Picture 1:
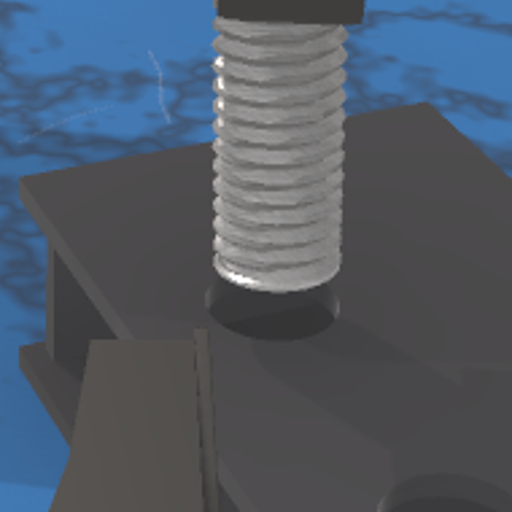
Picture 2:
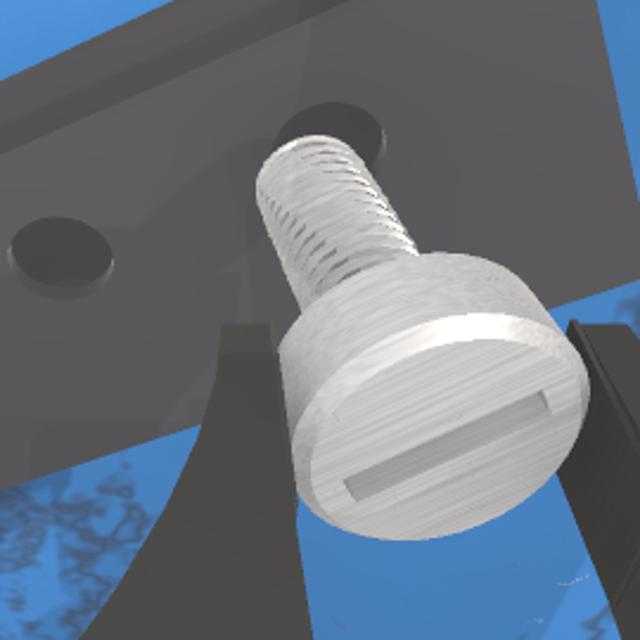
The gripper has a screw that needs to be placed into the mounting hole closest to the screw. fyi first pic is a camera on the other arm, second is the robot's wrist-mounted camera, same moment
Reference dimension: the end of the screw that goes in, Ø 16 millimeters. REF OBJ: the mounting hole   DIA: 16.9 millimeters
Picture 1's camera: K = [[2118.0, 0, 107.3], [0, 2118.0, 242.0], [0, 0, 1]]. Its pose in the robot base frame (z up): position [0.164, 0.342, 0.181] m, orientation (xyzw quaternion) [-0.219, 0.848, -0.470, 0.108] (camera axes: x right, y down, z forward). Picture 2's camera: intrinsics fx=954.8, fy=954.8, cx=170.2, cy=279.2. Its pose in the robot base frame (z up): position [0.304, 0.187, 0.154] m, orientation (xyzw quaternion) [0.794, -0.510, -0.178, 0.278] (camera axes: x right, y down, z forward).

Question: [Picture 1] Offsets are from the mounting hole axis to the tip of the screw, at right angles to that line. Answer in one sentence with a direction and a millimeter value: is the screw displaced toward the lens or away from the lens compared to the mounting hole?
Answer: It is displaced 3.9 mm toward the lens.
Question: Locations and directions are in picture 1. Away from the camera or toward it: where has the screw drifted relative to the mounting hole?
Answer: Toward it
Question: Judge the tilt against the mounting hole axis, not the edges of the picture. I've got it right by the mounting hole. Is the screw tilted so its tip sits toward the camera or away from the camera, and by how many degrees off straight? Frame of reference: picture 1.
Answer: Tip toward the camera, 8°
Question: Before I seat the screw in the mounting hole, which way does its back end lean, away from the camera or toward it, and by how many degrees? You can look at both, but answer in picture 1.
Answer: Away from the camera, by 8 degrees.
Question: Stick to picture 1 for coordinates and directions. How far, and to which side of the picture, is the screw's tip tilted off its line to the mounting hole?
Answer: 3° to the right
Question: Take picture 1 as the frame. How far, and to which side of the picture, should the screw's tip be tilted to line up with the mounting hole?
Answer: 3° to the left
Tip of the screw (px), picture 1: (276, 266)
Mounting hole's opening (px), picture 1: (272, 302)
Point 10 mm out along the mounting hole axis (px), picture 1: (277, 235)
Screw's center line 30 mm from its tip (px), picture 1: (280, 32)
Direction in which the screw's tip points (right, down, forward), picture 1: [0.02, 0.91, 0.41]
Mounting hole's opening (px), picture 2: (328, 153)
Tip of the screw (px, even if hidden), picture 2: (308, 182)
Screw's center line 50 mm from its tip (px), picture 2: (437, 431)
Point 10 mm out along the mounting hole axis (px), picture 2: (337, 190)
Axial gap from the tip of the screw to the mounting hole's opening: 7.9 mm
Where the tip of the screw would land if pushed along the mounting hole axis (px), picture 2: (302, 153)
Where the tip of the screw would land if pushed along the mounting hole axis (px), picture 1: (272, 319)
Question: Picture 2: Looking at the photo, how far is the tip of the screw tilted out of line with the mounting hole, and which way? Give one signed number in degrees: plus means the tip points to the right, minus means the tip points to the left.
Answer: -9°
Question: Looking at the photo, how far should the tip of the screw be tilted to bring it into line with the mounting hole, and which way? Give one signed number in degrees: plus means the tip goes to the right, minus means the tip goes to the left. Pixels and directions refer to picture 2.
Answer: 9°
